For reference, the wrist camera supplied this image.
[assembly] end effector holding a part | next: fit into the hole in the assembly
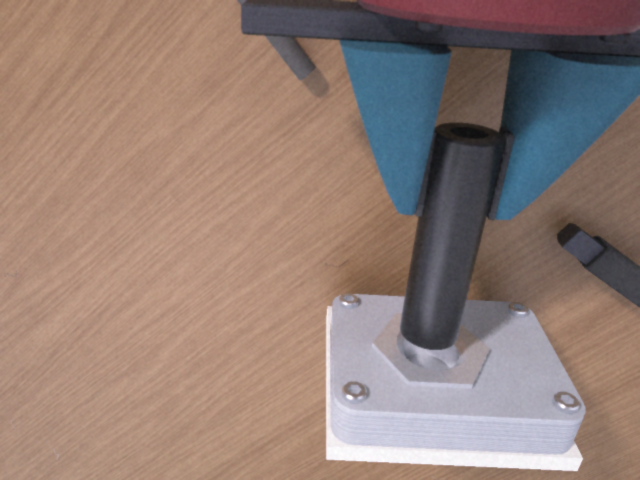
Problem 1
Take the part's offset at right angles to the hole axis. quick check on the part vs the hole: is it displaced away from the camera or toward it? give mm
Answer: toward the camera, 1.4 mm
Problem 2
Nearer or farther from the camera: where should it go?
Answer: farther
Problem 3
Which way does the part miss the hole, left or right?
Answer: left
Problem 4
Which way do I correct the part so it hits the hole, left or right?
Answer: right
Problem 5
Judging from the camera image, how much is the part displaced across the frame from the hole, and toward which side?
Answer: 1.7 mm toward the left
